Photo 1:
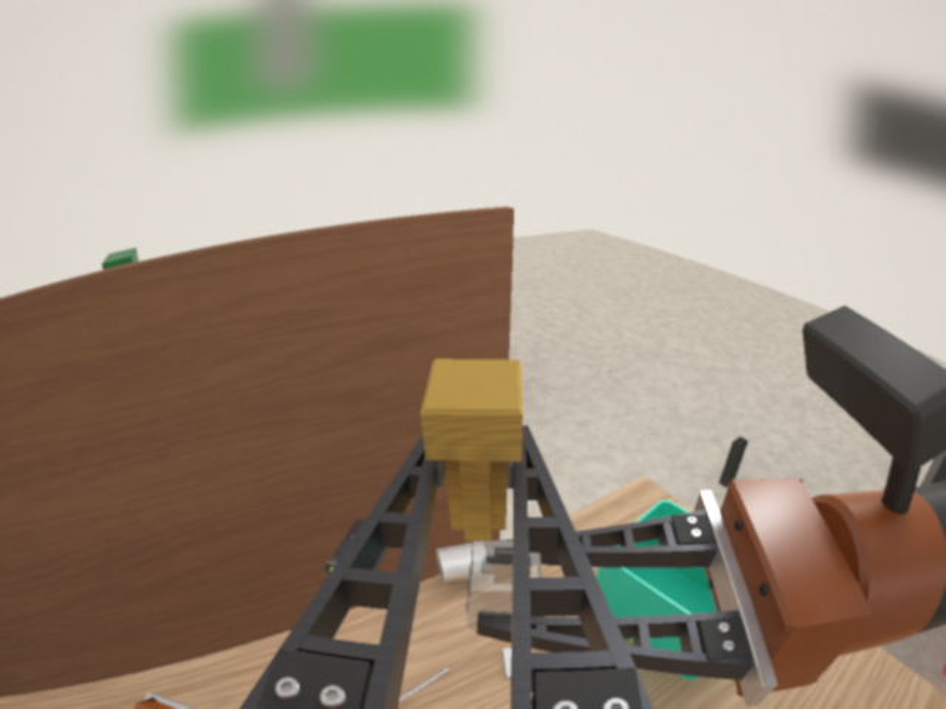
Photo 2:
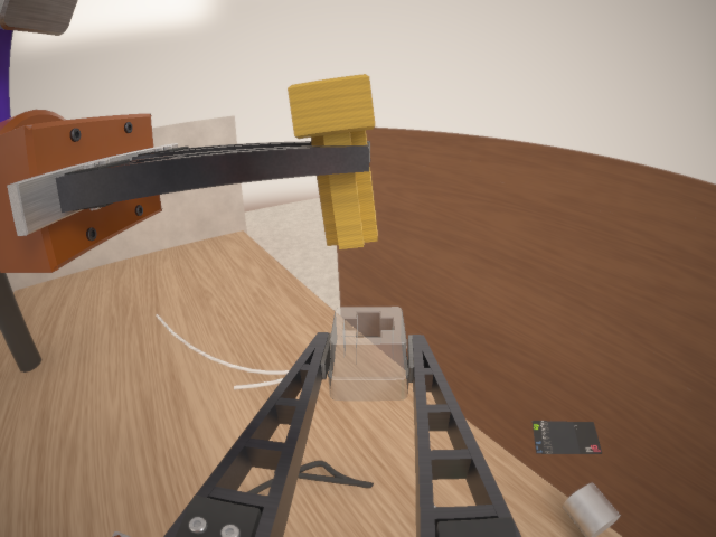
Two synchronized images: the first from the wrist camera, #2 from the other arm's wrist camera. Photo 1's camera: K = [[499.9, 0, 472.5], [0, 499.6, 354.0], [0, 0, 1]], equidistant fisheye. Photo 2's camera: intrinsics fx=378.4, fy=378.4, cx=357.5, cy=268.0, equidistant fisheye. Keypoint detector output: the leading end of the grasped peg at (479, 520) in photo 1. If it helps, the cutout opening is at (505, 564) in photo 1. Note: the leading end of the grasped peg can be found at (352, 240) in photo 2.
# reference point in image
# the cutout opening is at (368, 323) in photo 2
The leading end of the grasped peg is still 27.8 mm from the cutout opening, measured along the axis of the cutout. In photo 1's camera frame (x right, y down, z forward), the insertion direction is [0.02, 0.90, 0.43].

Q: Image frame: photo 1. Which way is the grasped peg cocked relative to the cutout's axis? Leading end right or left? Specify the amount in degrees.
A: right, 0.3°

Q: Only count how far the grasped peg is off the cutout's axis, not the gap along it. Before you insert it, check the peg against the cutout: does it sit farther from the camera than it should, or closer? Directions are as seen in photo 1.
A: Closer

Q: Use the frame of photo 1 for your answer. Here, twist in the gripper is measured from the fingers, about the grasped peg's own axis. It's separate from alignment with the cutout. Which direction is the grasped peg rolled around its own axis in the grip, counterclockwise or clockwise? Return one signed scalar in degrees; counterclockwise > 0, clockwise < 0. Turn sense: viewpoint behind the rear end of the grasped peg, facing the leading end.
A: 0.0

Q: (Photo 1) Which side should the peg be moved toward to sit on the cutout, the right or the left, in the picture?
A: right

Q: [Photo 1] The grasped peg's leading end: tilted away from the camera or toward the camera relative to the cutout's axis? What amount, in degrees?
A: away, 5.5°
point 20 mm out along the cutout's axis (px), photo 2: (367, 270)
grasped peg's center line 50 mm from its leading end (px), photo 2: (333, 92)
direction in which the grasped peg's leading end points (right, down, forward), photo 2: [0.12, 0.92, 0.37]
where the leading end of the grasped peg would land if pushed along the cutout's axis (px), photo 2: (355, 311)
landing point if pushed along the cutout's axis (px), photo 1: (480, 574)
